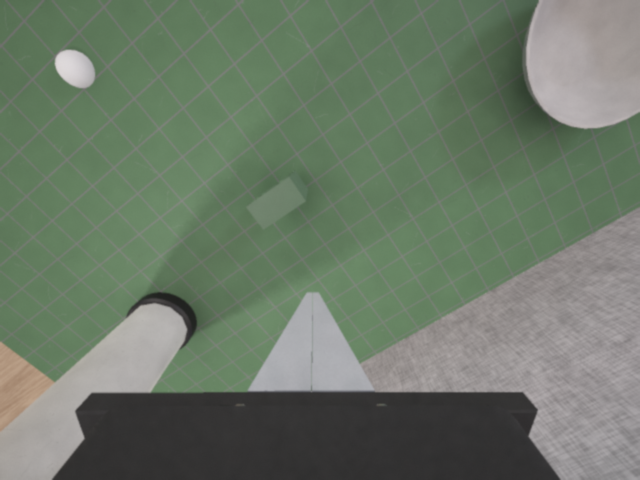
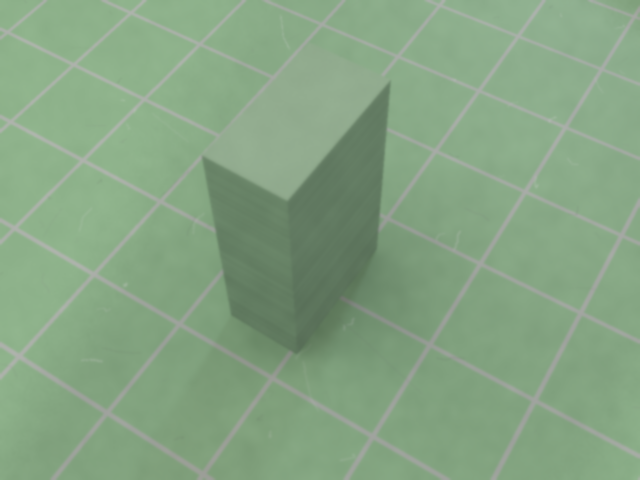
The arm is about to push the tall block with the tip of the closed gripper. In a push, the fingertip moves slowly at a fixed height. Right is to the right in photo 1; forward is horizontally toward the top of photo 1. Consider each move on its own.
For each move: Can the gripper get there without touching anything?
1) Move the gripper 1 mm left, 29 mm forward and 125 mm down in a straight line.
Yes.
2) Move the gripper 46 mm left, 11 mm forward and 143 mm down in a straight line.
No.
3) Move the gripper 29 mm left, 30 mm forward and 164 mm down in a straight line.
No.
